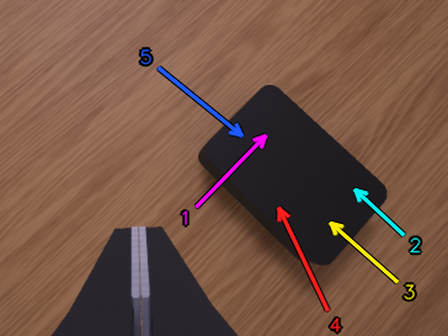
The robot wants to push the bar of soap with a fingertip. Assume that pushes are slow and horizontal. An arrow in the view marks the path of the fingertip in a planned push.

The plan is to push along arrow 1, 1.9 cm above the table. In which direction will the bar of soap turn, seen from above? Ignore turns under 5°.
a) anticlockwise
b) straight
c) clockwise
c
